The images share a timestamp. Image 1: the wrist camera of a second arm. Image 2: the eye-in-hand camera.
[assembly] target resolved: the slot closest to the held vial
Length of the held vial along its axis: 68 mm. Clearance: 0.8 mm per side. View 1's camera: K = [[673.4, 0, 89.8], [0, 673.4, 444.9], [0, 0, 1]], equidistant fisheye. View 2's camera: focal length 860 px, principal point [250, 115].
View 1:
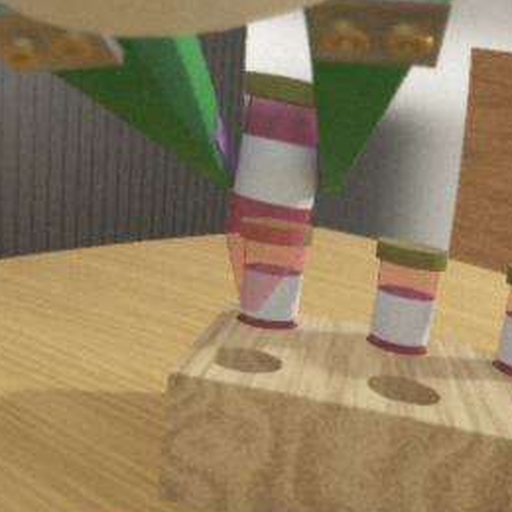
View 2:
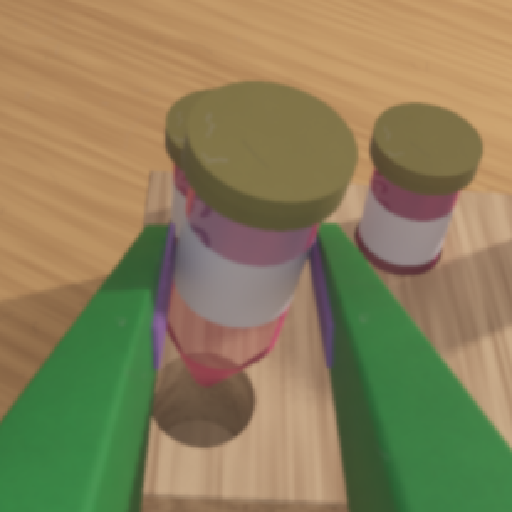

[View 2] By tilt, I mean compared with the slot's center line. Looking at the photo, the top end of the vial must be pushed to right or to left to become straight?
left
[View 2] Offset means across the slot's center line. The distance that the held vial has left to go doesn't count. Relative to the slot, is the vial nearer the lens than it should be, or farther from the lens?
Nearer
